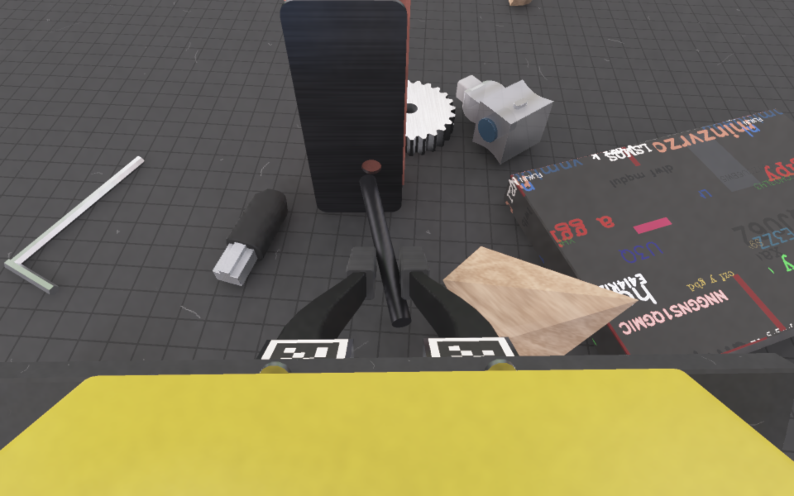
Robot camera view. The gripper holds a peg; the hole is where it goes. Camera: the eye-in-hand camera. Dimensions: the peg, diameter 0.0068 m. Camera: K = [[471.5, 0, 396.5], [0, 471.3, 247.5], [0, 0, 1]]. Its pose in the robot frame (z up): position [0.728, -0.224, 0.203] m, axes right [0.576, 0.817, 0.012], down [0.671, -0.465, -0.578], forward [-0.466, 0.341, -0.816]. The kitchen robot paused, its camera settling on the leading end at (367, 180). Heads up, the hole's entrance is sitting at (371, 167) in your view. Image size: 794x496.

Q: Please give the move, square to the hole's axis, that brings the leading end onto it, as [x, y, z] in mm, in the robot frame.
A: [0.9, 1.3, 0.1]
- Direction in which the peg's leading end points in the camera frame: [-0.21, -0.79, 0.57]
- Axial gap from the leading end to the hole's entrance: 8 mm
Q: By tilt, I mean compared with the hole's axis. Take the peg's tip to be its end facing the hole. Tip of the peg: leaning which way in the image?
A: Left
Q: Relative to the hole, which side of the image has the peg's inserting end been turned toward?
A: Left
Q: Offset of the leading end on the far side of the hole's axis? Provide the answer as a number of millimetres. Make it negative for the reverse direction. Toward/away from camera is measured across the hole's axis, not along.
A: 0
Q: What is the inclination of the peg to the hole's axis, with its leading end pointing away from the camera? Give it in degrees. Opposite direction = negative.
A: 1
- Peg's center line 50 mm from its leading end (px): (391, 280)
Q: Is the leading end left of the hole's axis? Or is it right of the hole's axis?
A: Left
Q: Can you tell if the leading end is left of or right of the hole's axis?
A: Left
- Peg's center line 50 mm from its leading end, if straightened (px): (364, 284)
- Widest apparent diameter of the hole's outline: 20 px
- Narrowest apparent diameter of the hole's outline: 14 px
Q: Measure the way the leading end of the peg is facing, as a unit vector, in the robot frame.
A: [-0.92, 0.40, -0.01]
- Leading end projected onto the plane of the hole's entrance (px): (367, 167)
